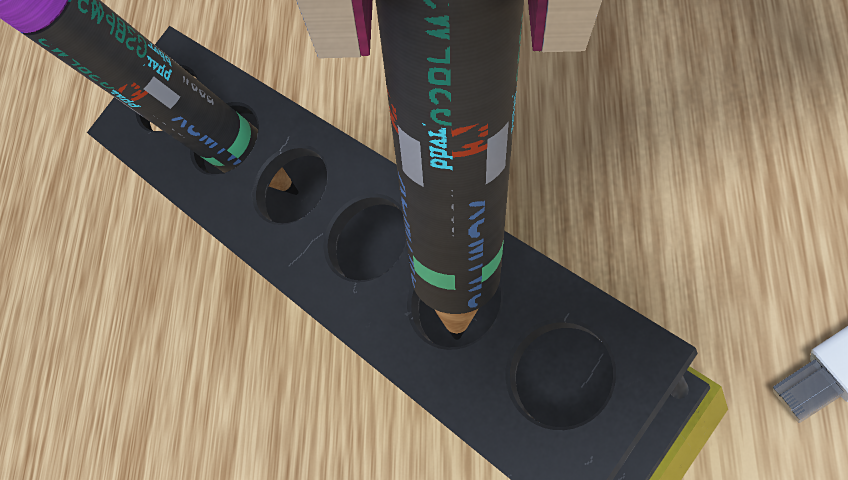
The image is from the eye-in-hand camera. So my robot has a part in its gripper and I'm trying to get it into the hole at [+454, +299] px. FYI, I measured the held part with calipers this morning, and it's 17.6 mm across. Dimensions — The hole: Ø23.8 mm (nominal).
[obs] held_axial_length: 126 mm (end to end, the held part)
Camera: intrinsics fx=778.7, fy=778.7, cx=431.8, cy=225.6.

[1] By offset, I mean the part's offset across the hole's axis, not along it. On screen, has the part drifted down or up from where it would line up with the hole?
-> Down
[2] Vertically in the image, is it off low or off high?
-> Low
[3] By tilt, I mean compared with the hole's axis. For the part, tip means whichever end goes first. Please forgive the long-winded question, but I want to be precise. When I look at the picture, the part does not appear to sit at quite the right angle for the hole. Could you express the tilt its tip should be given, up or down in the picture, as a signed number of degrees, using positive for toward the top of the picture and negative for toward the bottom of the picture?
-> +9°
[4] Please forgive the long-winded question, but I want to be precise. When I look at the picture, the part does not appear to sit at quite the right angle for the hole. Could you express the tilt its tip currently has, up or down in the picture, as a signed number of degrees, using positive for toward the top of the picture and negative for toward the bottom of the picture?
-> -9°
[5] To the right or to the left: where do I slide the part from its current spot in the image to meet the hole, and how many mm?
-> To the left, 3.8 mm
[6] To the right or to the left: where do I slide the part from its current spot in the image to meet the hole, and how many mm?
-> To the left, 3.8 mm
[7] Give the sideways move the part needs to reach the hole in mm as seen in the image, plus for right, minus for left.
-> -3.8 mm
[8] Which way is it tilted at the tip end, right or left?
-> left
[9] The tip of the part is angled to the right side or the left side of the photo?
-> It is angled to the left side.
